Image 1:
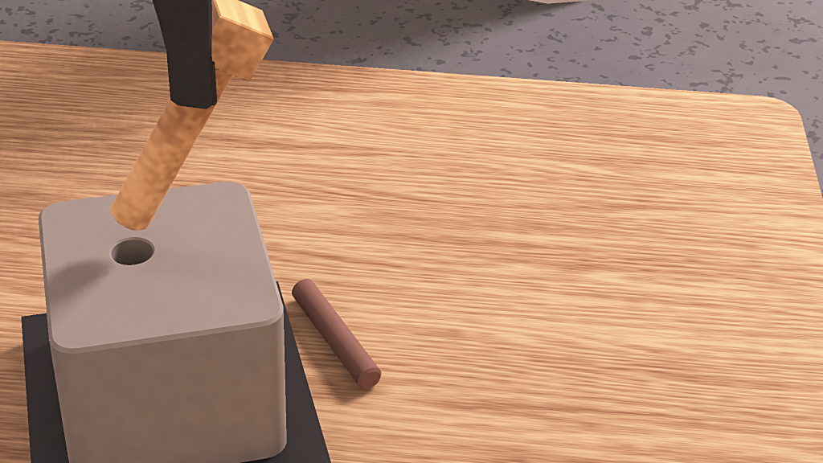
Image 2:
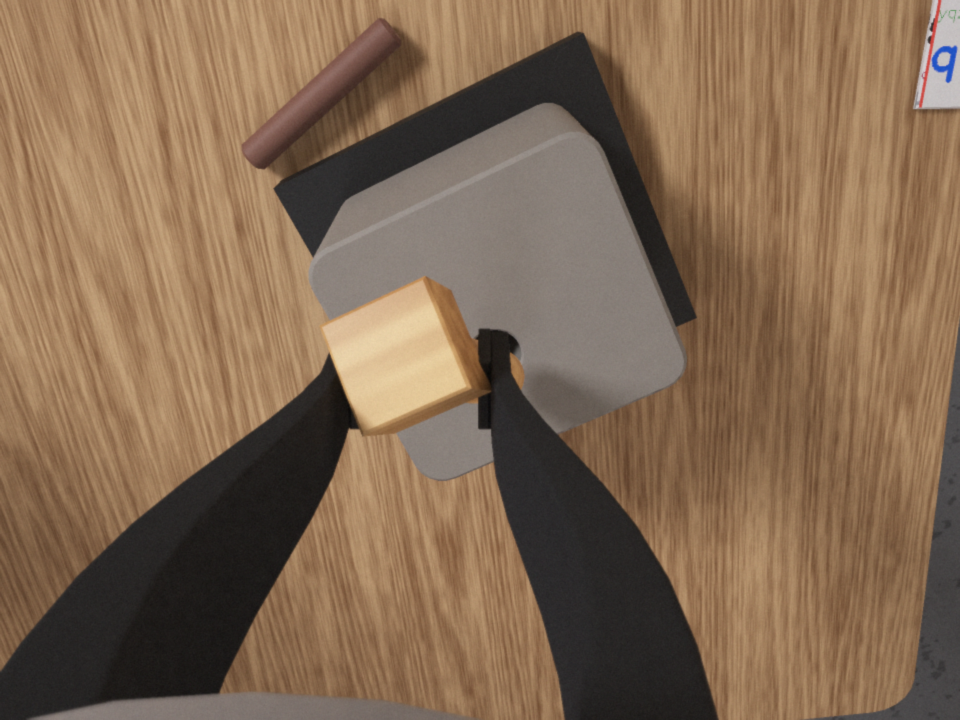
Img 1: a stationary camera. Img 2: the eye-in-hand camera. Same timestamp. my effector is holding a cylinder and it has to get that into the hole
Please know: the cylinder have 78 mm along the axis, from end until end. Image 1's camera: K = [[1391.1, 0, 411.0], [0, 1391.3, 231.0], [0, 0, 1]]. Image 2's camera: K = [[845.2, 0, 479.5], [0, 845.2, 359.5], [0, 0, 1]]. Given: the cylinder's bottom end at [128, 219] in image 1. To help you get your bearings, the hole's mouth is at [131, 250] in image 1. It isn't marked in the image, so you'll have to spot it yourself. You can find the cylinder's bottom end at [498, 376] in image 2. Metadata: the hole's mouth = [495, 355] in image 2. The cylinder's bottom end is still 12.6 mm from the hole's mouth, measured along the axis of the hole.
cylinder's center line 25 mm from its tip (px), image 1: [163, 156]
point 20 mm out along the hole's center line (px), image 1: [126, 200]
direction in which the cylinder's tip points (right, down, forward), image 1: [-0.51, 0.77, 0.40]
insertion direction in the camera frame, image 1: [-0.04, 0.79, 0.61]
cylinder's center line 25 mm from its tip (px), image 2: [474, 372]
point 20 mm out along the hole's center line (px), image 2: [499, 390]
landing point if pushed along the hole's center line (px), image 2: [495, 355]
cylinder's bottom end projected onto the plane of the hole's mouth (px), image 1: [131, 251]
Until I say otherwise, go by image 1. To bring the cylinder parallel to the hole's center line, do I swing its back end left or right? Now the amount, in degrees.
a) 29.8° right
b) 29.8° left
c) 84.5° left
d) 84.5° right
b
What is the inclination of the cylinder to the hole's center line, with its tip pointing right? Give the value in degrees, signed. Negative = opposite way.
-29.8
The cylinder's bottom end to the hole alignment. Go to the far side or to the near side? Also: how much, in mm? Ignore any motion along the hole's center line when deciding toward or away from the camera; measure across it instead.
0 mm
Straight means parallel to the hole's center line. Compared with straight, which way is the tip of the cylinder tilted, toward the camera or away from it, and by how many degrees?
Toward the camera, 3.1°
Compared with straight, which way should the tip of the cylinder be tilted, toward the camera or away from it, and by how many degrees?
Away from the camera, 3.1°
